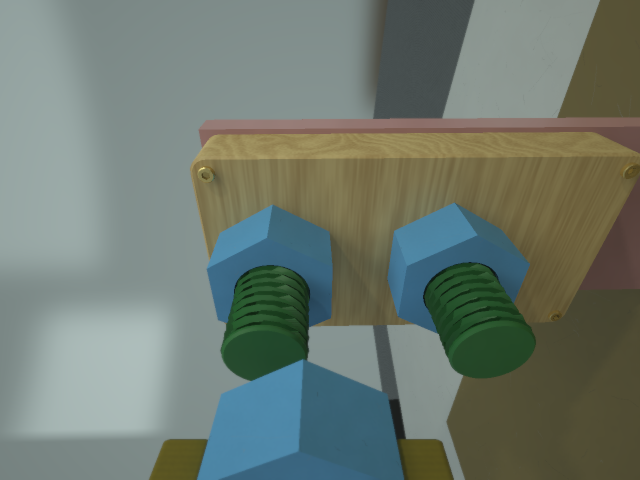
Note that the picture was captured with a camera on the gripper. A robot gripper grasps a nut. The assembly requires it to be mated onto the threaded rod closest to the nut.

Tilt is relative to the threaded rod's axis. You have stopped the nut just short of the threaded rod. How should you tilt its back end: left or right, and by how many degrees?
Right, 2°

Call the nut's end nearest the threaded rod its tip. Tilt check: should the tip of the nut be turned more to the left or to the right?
left

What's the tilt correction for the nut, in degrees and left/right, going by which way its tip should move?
2° left

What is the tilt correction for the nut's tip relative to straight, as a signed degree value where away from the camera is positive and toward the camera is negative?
-6°

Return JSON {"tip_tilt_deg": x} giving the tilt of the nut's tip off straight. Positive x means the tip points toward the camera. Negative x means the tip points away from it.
{"tip_tilt_deg": -6}

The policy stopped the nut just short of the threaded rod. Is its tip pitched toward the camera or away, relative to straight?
Its tip is pitched away from the camera.

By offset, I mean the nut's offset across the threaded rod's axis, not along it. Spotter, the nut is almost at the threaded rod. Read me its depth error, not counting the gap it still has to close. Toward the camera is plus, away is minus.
-6.4 mm

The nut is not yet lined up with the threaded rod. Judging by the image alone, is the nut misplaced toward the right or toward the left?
Toward the right
